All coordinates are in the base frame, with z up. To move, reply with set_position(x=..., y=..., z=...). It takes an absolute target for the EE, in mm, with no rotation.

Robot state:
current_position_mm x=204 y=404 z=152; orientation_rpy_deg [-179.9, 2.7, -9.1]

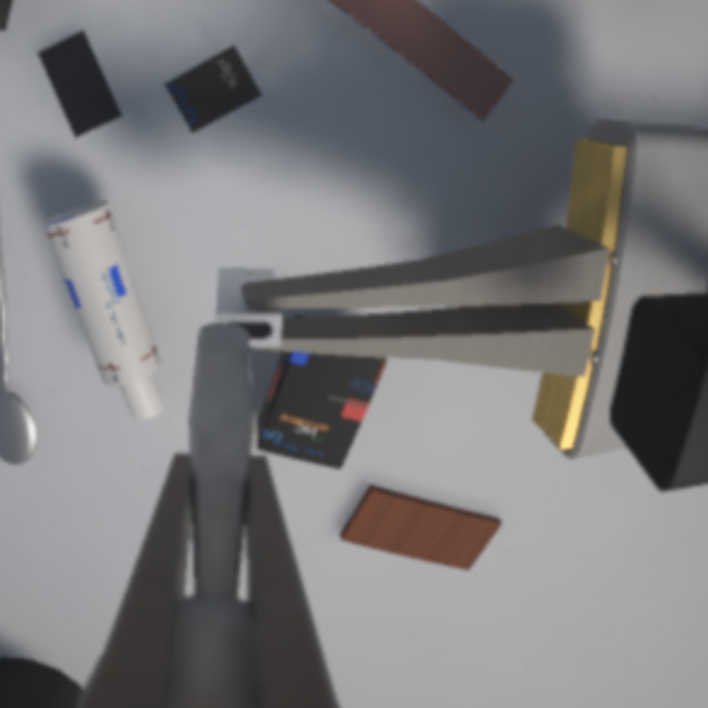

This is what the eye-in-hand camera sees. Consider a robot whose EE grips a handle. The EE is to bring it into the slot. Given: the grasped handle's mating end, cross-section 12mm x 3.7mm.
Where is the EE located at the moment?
x=204 y=404 z=152
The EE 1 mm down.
set_position(x=204, y=404, z=151)
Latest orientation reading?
[-179.9, 2.7, -9.1]
